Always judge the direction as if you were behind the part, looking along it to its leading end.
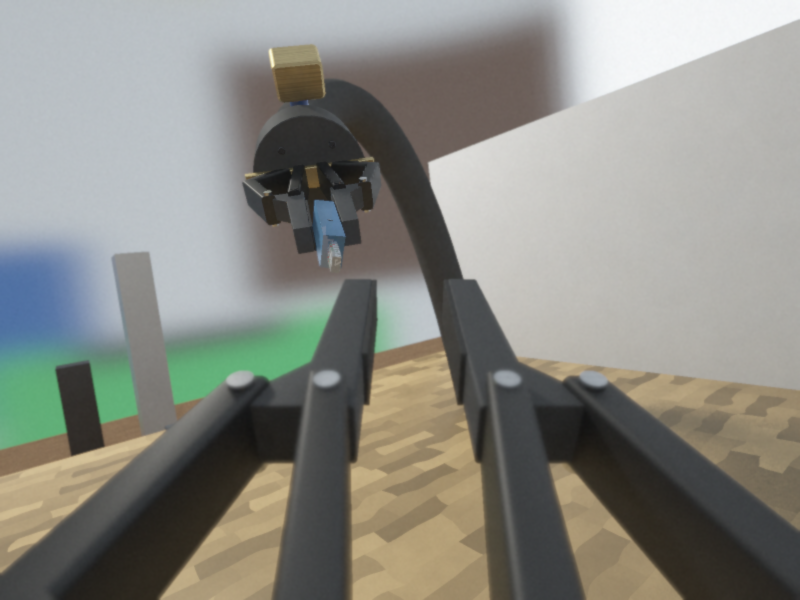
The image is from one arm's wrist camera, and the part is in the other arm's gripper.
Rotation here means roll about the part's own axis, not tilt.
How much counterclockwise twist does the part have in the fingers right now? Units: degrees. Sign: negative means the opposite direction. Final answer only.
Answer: 15
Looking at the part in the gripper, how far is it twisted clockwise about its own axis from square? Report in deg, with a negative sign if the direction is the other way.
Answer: -15
